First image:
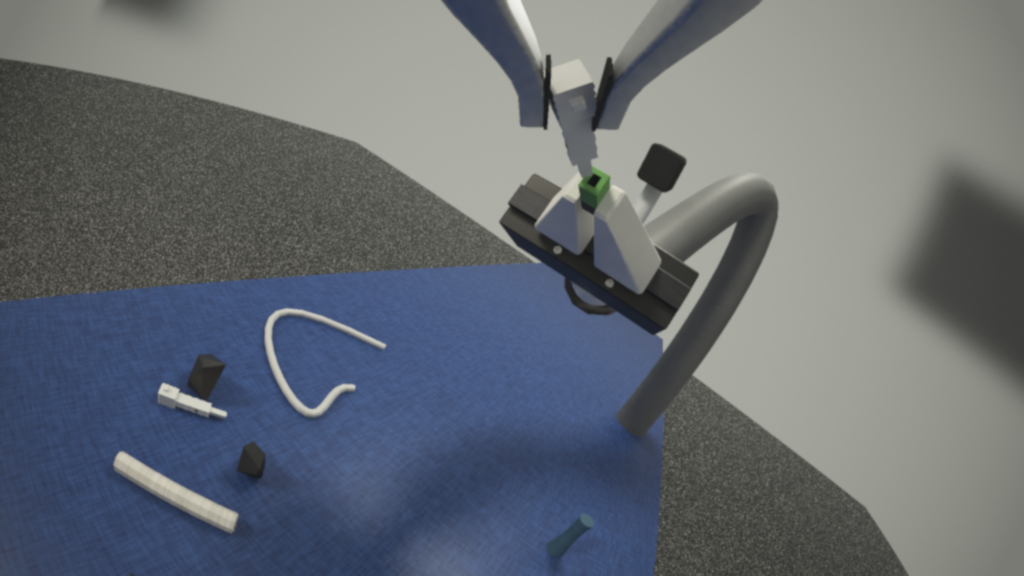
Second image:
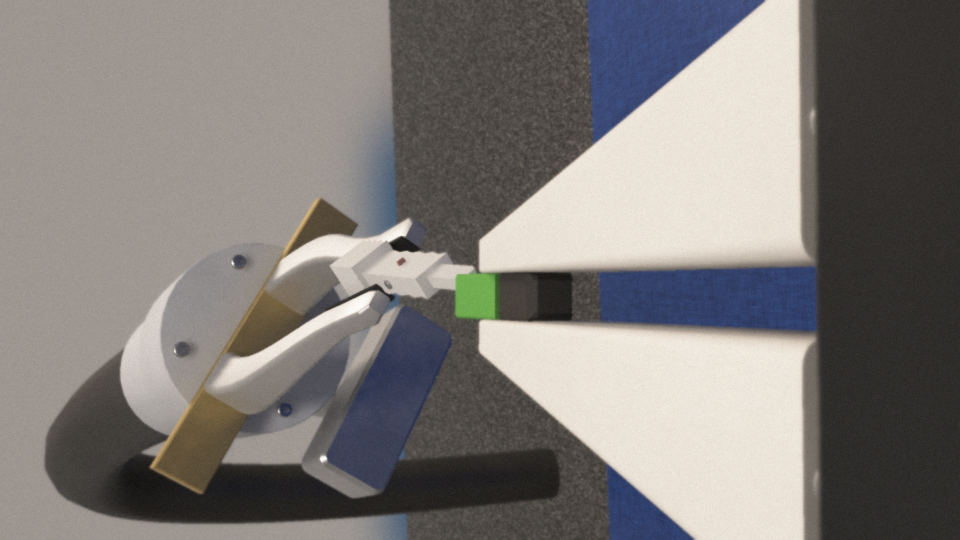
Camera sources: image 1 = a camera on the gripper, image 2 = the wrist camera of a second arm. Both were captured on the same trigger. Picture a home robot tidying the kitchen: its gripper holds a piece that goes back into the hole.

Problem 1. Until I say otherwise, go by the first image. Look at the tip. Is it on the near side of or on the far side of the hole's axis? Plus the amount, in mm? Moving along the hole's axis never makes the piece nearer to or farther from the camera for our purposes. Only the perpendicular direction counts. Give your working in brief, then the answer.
Tip at (586, 173), hole at (594, 180)
Gap along the axis ≈ 1.9 mm
Pushed straight in, it lands at (586, 176)
Its miss has a component of 4.9 px to the far side
Scale that way ≈ 2.52 px/mm
Offset = 4.9 / 2.52 = 1.9 mm
Final answer: far side, 1.9 mm
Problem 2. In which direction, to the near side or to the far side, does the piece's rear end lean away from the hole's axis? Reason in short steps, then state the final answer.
If it were straight, the piece would be seen about 26° from end-on
It's seen about 29° from end-on
Its rear end leans 29 - 26 = 3° to the far side, so its tip points to the near side
Final answer: far side
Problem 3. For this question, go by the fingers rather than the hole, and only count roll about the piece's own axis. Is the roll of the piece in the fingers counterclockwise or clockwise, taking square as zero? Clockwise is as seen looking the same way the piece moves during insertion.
counterclockwise
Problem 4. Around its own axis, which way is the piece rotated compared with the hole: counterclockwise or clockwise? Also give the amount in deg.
clockwise, 37 deg
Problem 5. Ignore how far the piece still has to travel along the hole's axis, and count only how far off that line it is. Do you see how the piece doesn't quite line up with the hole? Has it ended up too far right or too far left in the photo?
It's ended up too far left.
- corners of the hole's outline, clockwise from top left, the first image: (593, 172), (601, 177), (594, 188), (586, 183)
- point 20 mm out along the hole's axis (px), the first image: (592, 153)
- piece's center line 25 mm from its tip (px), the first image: (578, 134)
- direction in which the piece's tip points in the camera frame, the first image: [0.25, 0.23, 0.94]
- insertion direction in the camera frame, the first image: [0.21, 0.17, 0.96]
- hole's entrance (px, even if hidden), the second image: (476, 295)
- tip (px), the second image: (471, 278)
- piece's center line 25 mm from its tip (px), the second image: (407, 273)
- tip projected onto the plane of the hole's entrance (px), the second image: (476, 278)
